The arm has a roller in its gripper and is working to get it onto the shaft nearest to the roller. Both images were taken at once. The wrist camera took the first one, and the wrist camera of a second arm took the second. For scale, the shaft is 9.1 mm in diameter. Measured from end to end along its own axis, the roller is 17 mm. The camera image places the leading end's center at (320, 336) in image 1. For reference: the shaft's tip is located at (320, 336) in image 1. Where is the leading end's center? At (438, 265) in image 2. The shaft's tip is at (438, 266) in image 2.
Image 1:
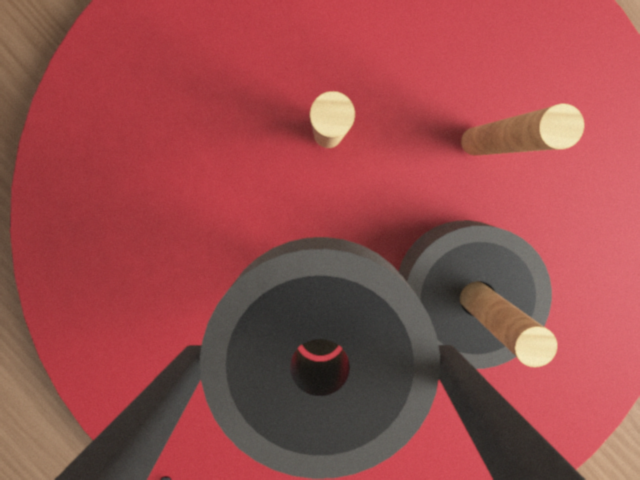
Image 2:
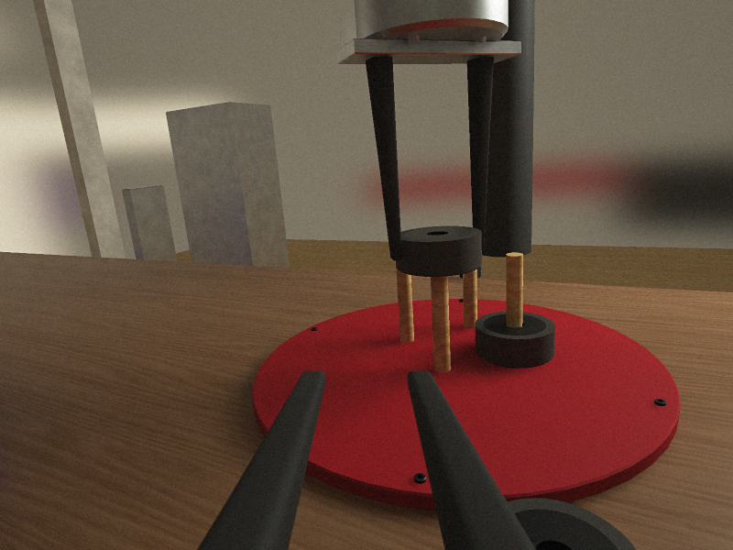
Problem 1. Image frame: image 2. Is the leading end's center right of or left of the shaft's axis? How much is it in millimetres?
0.1 mm left
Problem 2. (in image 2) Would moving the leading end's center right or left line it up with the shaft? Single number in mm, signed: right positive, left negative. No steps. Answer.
0.1
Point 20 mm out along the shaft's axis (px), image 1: (320, 372)
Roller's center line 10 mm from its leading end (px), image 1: (320, 353)
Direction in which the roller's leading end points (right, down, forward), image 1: [0.00, -0.14, 0.99]
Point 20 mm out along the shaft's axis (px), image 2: (437, 229)
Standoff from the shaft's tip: 0.5 mm
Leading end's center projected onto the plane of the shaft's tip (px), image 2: (438, 266)
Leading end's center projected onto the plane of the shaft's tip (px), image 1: (320, 336)
